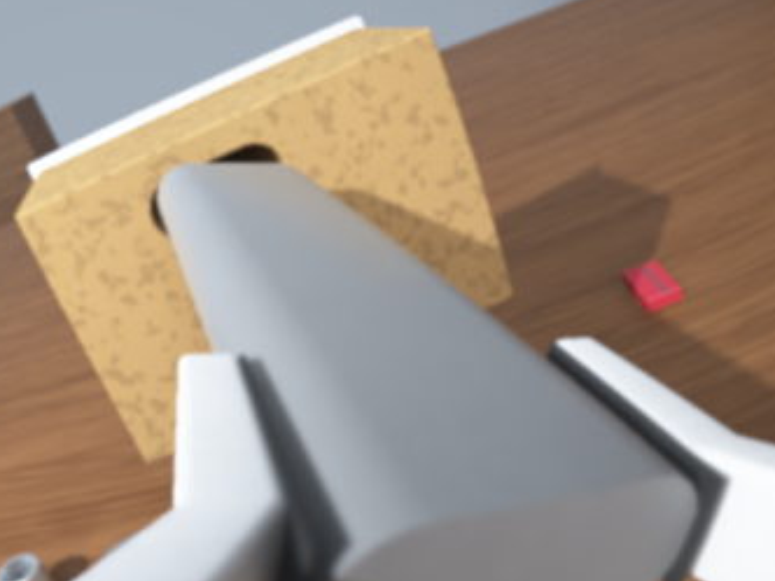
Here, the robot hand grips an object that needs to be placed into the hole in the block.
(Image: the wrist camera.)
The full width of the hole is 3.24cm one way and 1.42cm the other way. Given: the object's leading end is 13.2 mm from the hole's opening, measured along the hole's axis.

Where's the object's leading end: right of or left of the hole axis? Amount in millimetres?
right, 1.4 mm

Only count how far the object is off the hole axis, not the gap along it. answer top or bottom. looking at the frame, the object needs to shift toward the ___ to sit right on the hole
bottom

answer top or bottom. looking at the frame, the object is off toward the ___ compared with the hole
top

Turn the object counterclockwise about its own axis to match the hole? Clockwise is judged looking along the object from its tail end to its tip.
yes

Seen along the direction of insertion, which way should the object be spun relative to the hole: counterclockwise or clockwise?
It should be spun counterclockwise.

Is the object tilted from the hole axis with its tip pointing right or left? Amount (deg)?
left, 2°

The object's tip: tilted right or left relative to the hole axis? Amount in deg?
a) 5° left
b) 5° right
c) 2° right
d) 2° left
d
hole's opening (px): [219, 192]
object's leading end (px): [234, 196]
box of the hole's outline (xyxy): [152, 144, 286, 239]
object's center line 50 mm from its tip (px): [301, 276]
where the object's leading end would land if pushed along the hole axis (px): [225, 183]
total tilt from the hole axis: 2°
